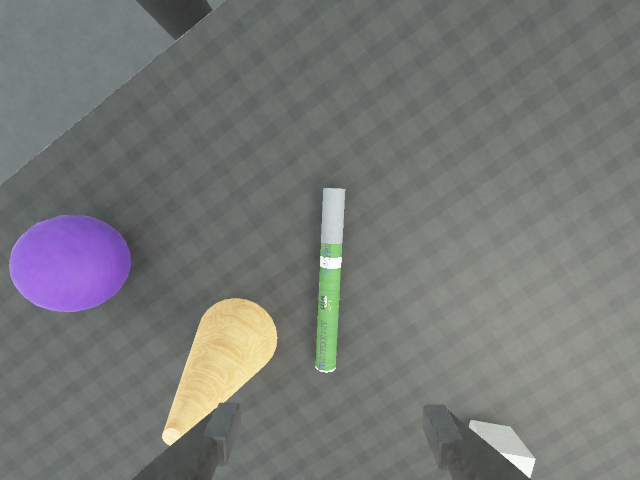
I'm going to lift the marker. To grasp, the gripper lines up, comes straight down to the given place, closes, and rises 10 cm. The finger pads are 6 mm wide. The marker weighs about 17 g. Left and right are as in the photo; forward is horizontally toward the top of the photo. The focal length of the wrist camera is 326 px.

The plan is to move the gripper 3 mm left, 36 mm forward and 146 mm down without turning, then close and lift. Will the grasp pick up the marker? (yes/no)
yes

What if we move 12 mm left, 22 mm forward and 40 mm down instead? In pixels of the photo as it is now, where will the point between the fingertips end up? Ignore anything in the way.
[304, 310]

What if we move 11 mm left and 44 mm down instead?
[306, 352]
